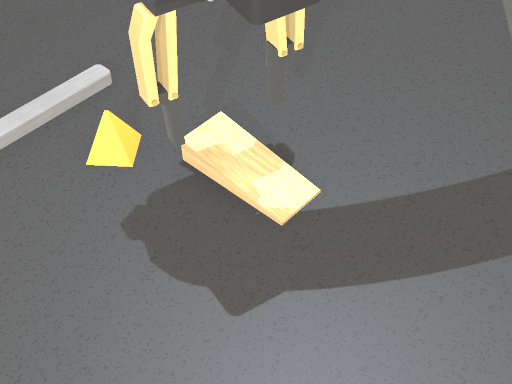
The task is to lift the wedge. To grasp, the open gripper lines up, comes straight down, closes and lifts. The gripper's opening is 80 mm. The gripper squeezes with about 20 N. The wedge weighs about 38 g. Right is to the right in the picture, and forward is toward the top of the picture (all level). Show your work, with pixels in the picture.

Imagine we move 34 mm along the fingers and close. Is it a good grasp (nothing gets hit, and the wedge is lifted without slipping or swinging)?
Open fingertips: [185, 170] and [271, 133]
Their height above the table: 12 mm
Way in: clear.
The fingers overlap it by 8 mm from their tips.
Width at the pads: 50 mm
Once gripped, the pads press on it about 15° from head-on.
Weight: about 38 g
Center of mass: [237, 160], 10 mm horizontally from the middle of where it's gripped
The pads can hold that.
Answer: Yes.
